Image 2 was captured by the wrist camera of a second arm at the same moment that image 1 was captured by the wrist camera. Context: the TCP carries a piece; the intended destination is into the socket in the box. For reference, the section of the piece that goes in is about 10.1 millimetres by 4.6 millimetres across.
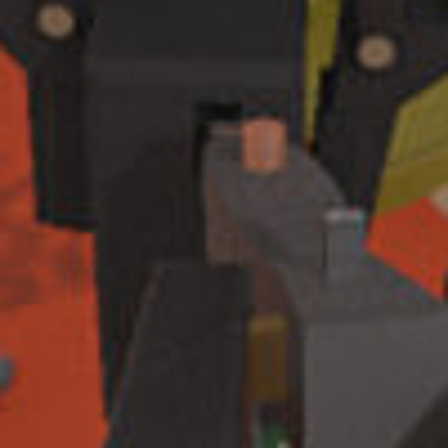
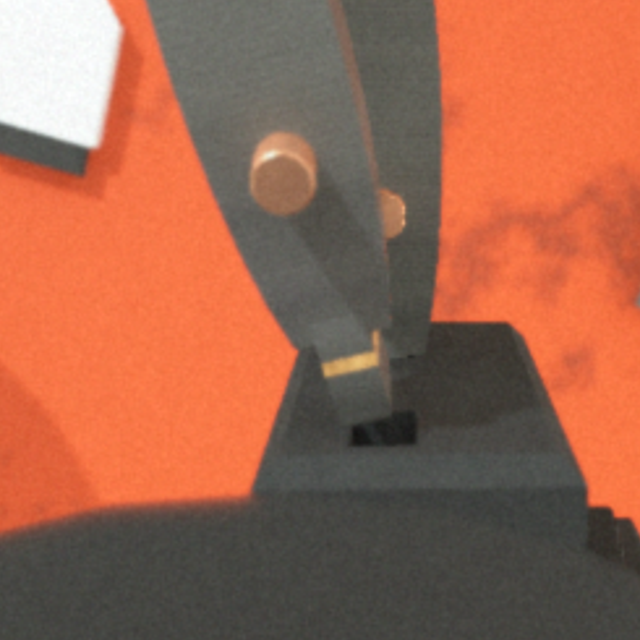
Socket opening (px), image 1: (218, 140)
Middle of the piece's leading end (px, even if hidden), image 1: (227, 156)
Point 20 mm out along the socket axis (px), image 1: (207, 226)
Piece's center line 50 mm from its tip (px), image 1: (316, 309)
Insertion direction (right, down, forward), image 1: [0.01, -0.35, 0.94]
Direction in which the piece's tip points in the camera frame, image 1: [-0.22, -0.12, 0.97]
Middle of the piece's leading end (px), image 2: (367, 396)
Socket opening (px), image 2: (383, 427)
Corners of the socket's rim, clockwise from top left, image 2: (352, 411), (415, 410), (417, 445), (347, 446)
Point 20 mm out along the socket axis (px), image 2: (378, 198)
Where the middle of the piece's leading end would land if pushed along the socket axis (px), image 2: (367, 425)
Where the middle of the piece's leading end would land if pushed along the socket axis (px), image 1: (229, 145)

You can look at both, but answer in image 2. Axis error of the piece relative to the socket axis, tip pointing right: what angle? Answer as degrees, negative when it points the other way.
14

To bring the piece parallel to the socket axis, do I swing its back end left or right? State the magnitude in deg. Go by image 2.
Right, 14°

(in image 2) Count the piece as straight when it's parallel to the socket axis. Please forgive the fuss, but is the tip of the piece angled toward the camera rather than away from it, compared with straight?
No

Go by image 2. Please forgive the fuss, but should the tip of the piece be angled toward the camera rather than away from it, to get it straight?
Yes

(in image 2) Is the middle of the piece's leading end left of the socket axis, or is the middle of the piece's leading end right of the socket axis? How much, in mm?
Left, 1.4 mm

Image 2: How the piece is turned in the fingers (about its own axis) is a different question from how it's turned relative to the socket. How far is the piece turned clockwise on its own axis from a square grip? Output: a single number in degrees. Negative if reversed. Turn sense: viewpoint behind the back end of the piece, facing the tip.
-2

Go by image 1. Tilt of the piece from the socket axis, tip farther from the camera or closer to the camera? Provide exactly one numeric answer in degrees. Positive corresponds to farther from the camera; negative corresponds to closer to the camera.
15
